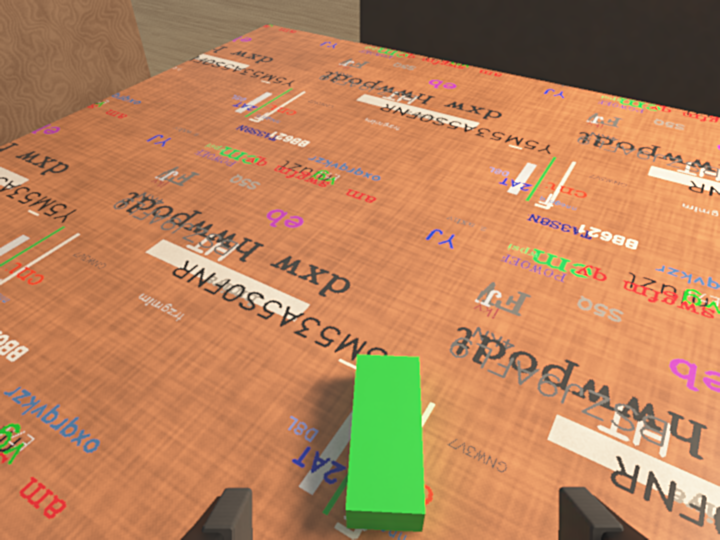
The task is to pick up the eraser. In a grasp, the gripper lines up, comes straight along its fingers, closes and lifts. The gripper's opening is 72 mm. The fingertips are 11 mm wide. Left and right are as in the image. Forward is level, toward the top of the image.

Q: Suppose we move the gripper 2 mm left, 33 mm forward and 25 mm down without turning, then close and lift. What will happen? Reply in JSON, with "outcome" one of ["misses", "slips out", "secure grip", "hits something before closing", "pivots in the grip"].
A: {"outcome": "secure grip"}
